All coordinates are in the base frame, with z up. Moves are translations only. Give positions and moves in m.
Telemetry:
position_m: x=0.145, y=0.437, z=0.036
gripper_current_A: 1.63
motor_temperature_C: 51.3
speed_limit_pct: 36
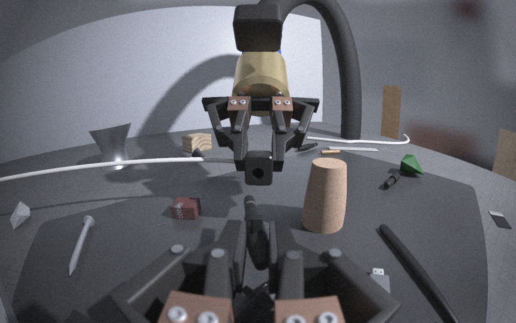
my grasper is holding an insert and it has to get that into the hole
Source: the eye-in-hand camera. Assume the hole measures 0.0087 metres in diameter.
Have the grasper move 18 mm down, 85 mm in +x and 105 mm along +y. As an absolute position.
x=0.230, y=0.542, z=0.018
